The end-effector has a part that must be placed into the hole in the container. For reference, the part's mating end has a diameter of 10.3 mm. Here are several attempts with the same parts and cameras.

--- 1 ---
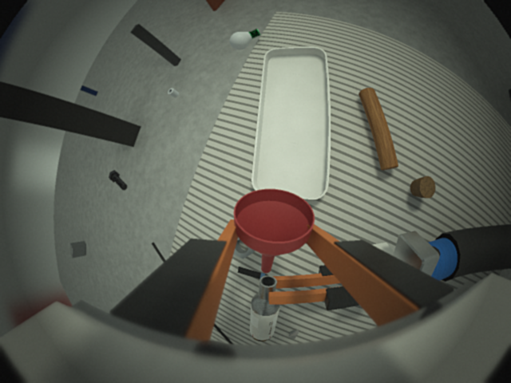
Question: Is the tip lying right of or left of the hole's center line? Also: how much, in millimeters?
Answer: left, 3 mm
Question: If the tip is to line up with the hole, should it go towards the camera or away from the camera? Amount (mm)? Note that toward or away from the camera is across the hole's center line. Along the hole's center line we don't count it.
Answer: away, 4 mm
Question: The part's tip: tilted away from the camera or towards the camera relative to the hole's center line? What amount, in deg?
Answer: away, 16°
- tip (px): (266, 269)
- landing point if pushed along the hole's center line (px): (264, 284)

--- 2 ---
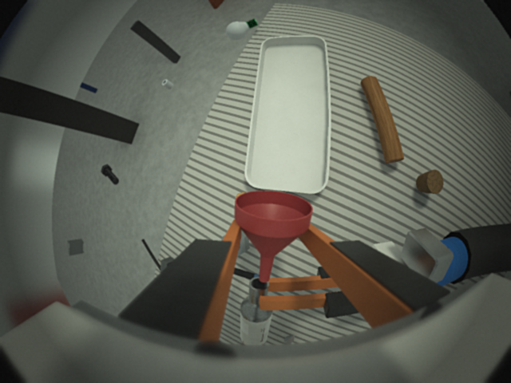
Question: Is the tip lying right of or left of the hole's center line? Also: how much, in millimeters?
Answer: right, 4 mm
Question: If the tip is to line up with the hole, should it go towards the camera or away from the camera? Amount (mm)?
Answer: towards, 1 mm
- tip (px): (264, 278)
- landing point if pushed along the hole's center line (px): (263, 283)

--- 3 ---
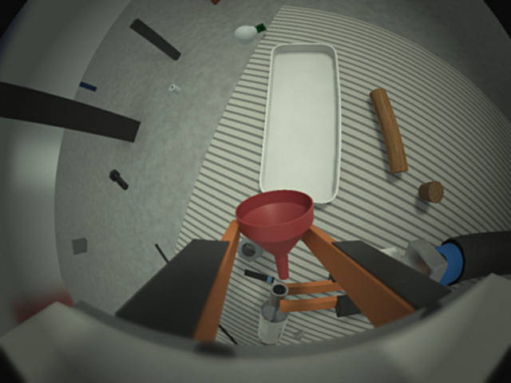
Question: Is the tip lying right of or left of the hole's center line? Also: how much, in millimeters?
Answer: right, 1 mm
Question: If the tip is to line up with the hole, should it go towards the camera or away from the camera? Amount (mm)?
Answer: away, 6 mm
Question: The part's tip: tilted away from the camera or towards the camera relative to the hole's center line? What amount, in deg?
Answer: away, 4°
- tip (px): (283, 276)
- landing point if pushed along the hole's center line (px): (280, 294)

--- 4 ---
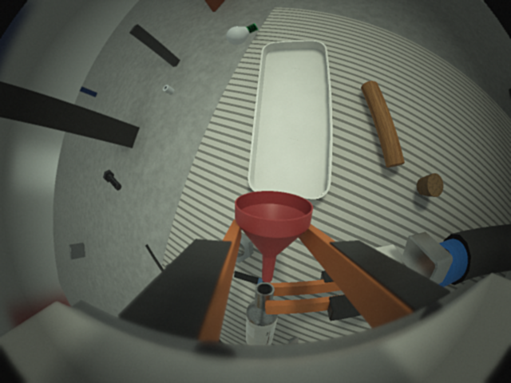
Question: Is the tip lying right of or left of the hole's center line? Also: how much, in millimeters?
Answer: right, 1 mm
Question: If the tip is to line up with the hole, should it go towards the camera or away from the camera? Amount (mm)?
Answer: 0 mm
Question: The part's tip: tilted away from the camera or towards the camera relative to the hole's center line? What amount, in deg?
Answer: away, 1°
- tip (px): (267, 278)
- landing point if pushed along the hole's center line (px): (266, 288)

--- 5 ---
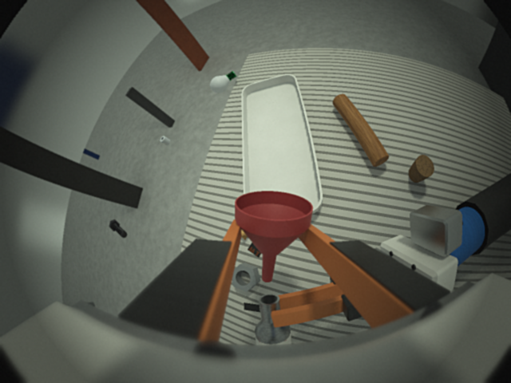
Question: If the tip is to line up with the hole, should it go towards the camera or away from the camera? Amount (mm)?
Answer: towards, 11 mm
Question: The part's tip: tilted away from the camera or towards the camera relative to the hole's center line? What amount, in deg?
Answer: away, 18°
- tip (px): (267, 278)
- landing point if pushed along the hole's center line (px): (268, 291)

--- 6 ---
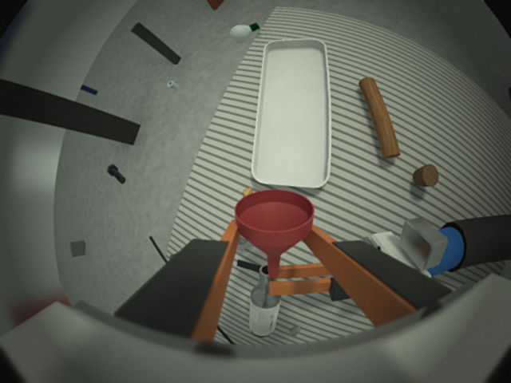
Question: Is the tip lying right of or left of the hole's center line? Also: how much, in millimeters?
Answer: right, 4 mm
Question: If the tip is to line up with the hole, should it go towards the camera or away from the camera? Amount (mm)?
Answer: away, 8 mm
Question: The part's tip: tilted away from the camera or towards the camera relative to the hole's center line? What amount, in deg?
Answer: away, 9°
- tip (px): (273, 274)
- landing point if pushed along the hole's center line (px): (273, 276)

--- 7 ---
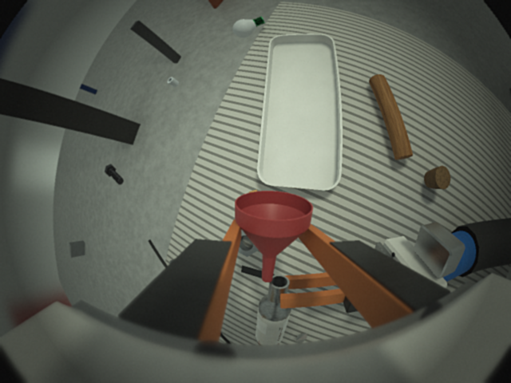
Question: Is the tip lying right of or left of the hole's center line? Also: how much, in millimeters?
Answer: left, 10 mm
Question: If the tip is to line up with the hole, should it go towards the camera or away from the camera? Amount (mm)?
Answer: 0 mm
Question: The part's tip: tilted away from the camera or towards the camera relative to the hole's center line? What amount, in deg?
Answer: 0°
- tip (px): (267, 278)
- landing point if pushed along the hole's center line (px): (267, 279)

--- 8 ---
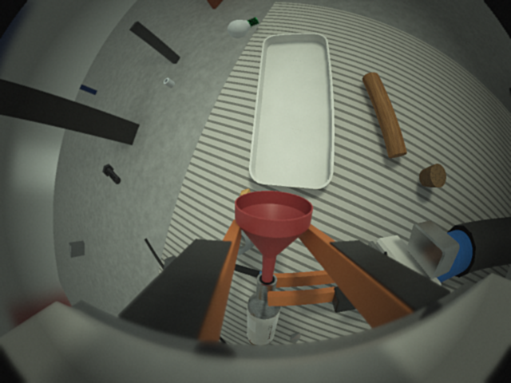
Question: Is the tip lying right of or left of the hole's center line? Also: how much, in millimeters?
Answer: 0 mm
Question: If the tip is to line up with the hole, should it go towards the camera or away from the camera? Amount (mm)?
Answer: 0 mm
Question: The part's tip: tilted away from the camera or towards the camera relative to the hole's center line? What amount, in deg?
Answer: 0°
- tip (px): (267, 278)
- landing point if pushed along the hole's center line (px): (267, 279)
